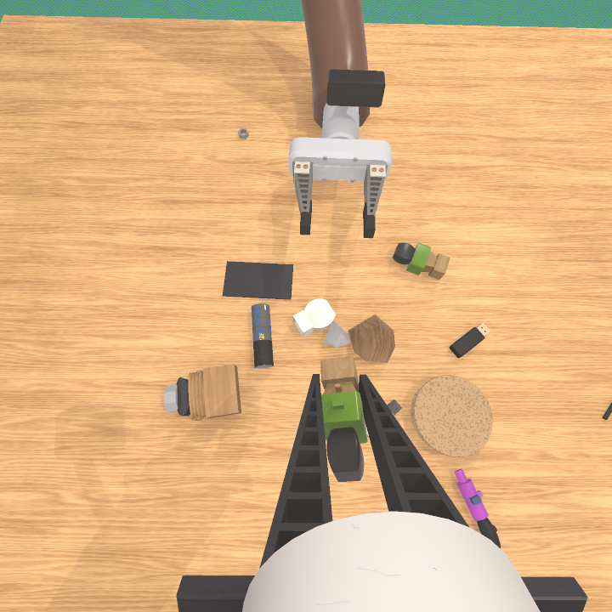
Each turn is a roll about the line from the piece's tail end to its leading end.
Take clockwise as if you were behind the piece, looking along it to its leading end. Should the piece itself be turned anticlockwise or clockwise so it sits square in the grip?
clockwise
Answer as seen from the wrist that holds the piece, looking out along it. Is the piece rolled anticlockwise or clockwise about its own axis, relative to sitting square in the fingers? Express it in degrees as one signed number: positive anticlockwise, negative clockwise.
+14
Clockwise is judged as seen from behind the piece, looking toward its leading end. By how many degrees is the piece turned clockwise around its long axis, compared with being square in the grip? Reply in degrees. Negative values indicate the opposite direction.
-14
